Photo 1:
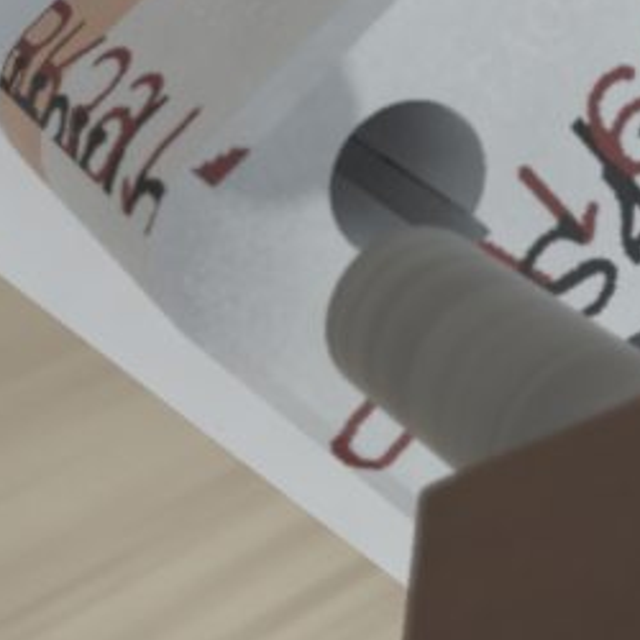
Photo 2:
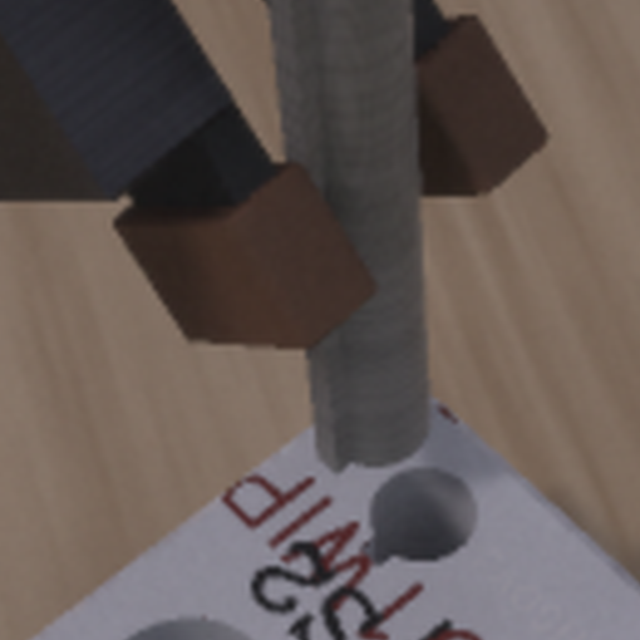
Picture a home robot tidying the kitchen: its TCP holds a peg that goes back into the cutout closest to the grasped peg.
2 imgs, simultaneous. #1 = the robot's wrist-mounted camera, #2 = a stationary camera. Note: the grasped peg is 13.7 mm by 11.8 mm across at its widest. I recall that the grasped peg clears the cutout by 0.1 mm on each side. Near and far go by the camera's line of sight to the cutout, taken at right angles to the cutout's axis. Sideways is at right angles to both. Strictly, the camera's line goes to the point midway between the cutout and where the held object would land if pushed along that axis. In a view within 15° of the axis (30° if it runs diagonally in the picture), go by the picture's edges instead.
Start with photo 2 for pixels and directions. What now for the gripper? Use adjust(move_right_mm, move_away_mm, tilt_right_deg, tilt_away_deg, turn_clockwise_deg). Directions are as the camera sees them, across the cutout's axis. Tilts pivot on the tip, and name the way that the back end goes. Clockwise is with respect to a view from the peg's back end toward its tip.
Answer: adjust(4.6, -5.4, 1, 3, 5)
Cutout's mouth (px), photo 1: (409, 182)
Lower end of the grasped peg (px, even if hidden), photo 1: (403, 308)
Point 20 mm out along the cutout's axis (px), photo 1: (549, 276)
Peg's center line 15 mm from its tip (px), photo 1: (524, 396)
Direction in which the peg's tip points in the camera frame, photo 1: [-0.60, -0.31, 0.73]
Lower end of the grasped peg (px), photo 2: (377, 423)
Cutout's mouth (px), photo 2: (423, 513)
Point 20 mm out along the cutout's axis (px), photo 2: (420, 413)
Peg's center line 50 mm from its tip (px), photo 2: (357, 158)
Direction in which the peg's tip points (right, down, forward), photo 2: [0.01, 0.63, 0.77]
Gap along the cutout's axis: 10.3 mm
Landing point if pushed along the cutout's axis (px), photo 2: (380, 473)
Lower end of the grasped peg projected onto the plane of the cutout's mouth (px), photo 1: (340, 256)
